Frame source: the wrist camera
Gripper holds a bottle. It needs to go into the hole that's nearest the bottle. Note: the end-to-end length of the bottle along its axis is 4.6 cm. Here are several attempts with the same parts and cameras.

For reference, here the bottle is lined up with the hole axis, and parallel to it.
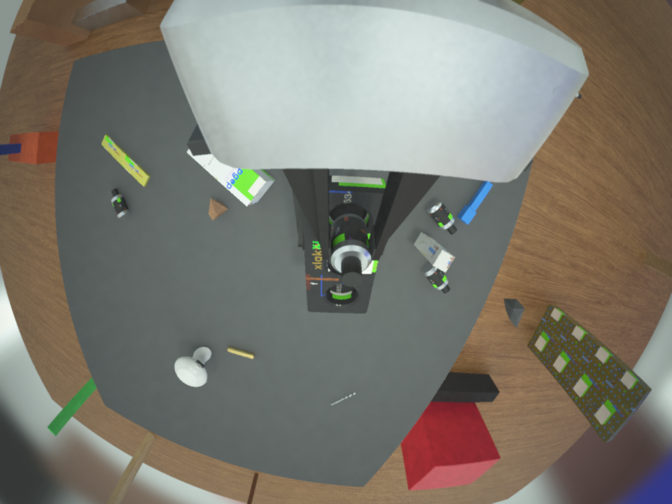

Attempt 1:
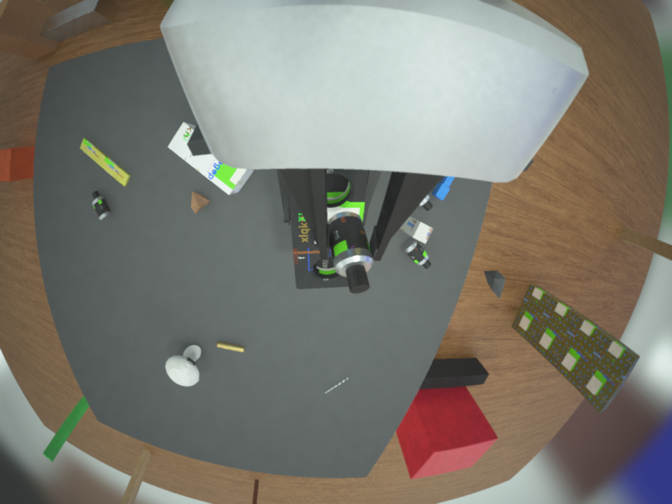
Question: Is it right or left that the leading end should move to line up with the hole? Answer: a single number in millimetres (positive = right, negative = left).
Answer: -3
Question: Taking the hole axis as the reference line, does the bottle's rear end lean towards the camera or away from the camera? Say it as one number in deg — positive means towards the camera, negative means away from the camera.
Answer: -17
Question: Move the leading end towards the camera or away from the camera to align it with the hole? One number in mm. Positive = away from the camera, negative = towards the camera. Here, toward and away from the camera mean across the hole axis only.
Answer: -6

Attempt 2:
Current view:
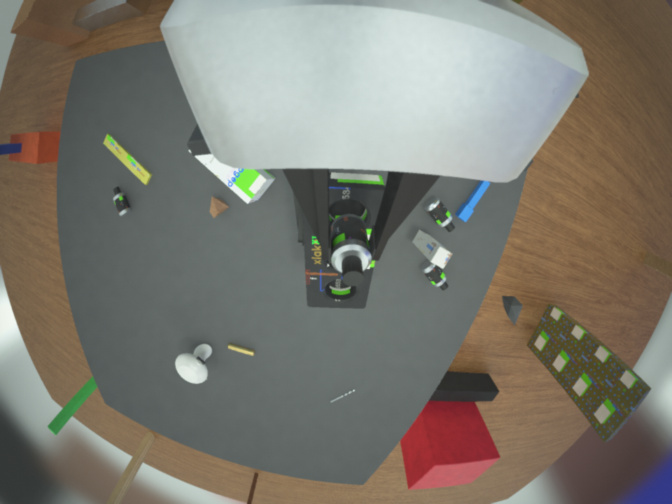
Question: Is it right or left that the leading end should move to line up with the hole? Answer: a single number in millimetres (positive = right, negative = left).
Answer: 0
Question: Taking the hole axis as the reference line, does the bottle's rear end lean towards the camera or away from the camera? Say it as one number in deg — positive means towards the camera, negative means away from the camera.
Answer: 1
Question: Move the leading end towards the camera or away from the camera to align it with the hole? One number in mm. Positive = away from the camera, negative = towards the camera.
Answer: 0

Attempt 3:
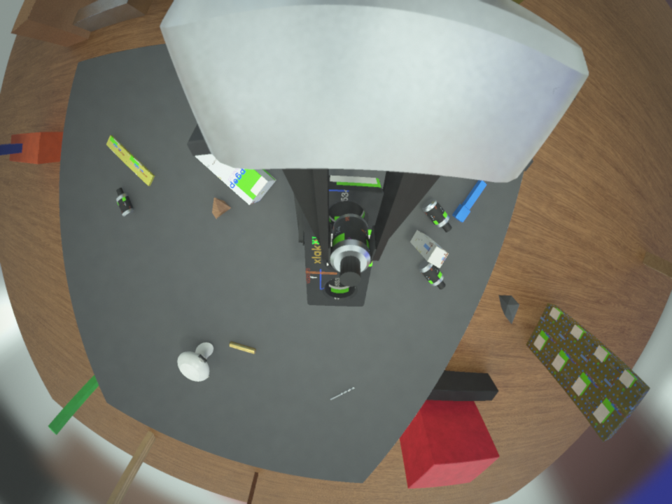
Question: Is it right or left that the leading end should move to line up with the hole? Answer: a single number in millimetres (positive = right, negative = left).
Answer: -3
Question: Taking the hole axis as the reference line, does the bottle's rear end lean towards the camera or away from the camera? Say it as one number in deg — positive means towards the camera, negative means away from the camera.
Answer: 0
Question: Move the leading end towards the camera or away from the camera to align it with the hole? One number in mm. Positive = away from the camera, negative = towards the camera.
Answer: 5

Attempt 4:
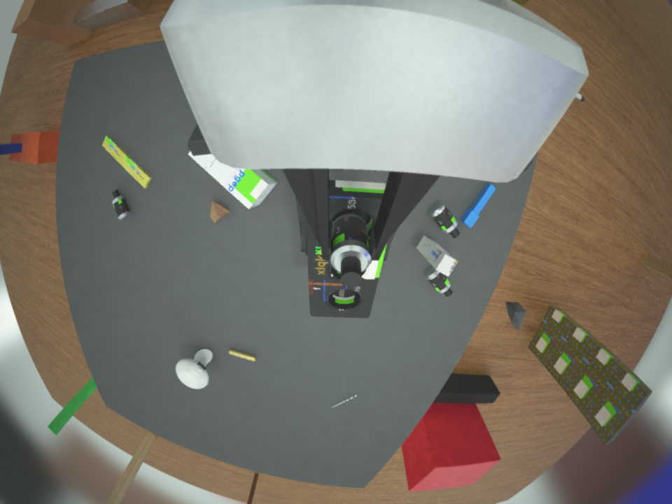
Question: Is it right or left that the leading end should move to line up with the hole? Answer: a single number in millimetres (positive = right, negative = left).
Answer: 2
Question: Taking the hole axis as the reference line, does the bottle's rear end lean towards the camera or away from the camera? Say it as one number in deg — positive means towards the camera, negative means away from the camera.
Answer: 0
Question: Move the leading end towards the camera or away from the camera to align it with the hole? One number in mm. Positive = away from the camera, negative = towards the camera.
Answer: 2

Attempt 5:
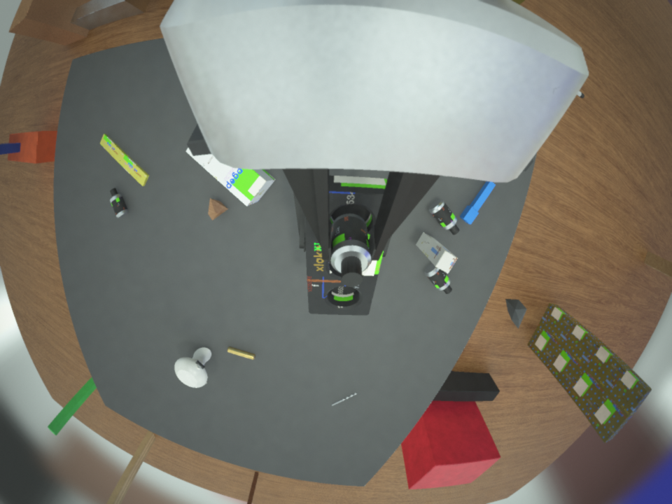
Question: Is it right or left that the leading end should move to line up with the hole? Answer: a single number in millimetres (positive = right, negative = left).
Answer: 2
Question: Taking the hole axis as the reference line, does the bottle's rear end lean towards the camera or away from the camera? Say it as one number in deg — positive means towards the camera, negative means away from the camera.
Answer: 0
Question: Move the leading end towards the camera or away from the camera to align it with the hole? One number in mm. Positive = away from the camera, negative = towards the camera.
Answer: -1
